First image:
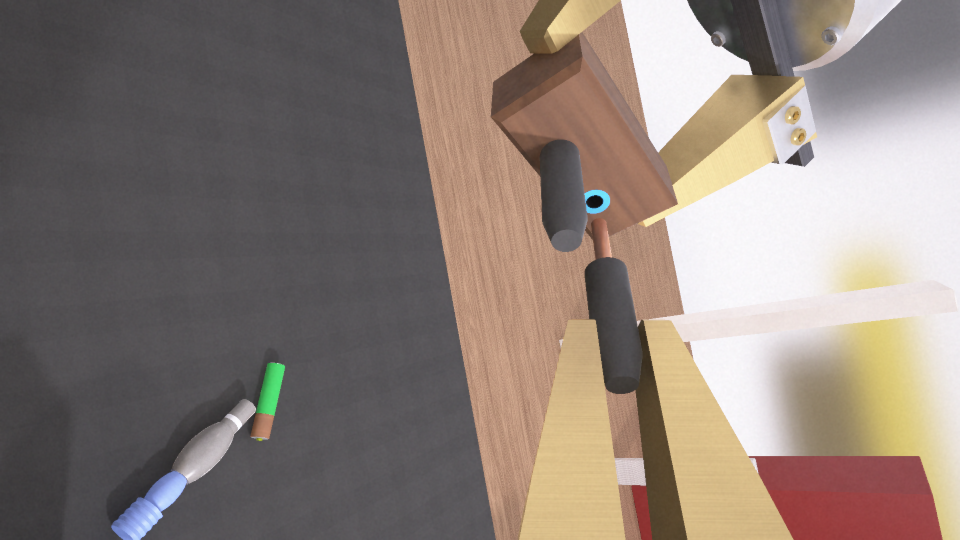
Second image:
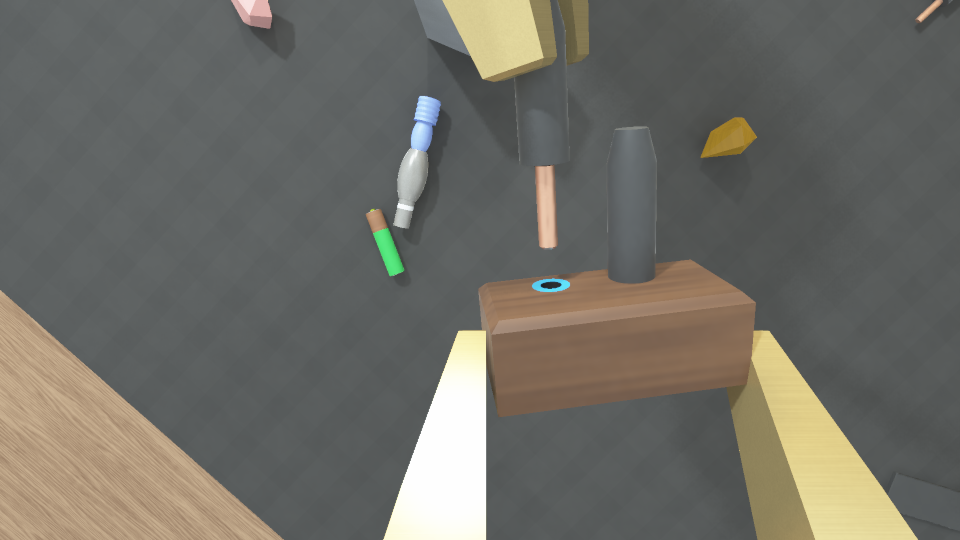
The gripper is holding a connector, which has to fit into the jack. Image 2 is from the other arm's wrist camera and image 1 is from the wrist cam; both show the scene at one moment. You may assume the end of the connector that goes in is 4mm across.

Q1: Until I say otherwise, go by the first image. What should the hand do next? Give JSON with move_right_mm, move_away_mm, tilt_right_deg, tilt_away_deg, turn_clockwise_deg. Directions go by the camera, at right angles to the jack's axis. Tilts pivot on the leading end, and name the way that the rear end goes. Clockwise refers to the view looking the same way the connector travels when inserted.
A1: {"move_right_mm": -0.2, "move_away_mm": -0.1, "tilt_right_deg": 0, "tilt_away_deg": 0, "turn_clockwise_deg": 0}
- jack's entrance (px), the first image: [594, 201]
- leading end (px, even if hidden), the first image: [598, 222]
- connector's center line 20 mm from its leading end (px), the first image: [606, 278]
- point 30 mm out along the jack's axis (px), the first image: [606, 282]
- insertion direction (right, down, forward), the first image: [0.04, -0.72, 0.69]
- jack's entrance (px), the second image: [551, 285]
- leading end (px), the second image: [548, 247]
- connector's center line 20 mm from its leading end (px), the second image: [543, 151]
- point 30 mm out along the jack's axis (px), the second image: [544, 144]
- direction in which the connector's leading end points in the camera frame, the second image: [0.08, 0.94, 0.32]
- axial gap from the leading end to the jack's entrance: 8.5 mm
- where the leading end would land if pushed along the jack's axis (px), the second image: [550, 285]
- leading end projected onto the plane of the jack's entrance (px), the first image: [595, 201]
